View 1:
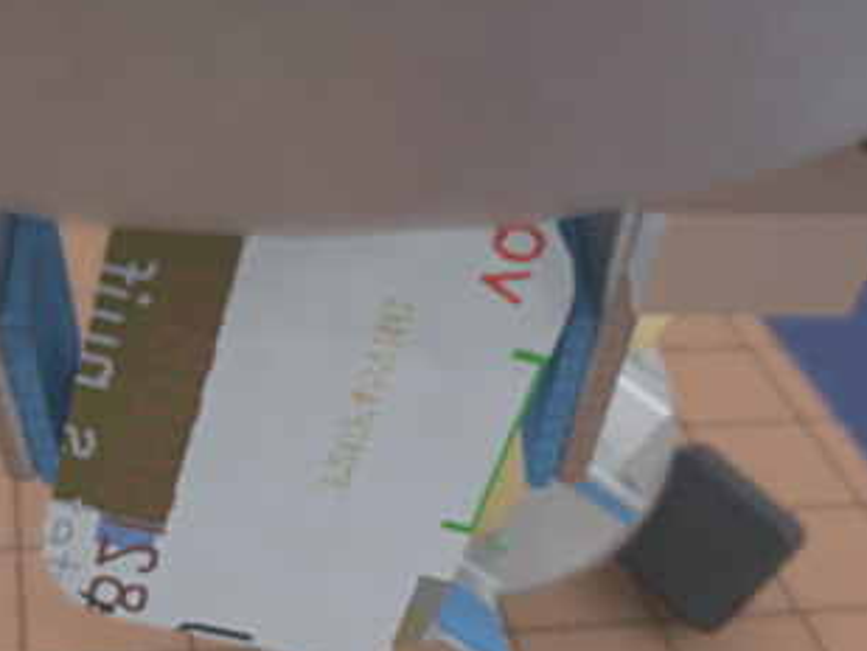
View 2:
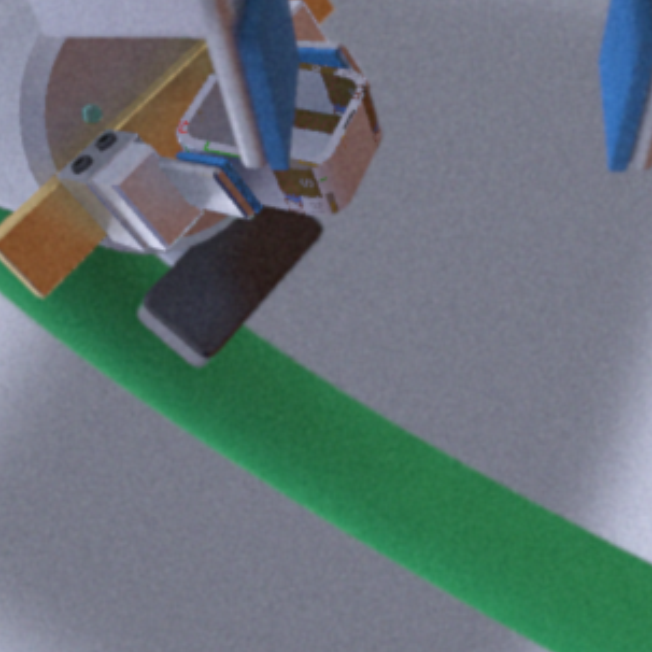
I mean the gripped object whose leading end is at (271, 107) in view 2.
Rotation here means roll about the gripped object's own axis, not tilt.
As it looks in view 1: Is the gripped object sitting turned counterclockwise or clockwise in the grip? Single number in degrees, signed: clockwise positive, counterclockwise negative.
15

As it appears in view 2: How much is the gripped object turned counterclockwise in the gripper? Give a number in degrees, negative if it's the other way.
15
